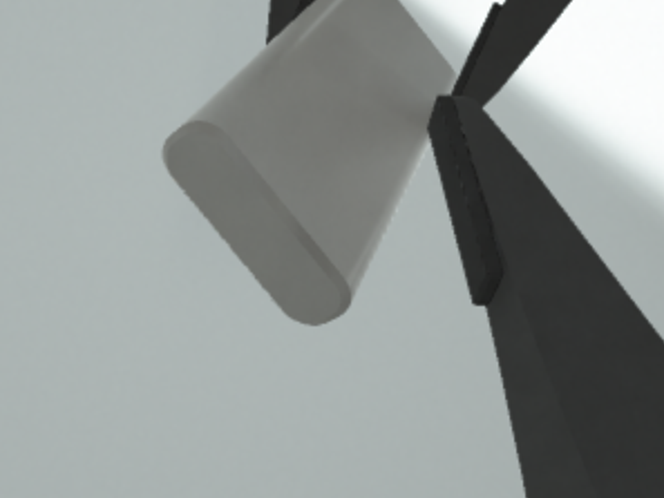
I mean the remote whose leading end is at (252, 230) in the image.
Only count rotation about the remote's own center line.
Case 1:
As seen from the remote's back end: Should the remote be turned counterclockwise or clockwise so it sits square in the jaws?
clockwise
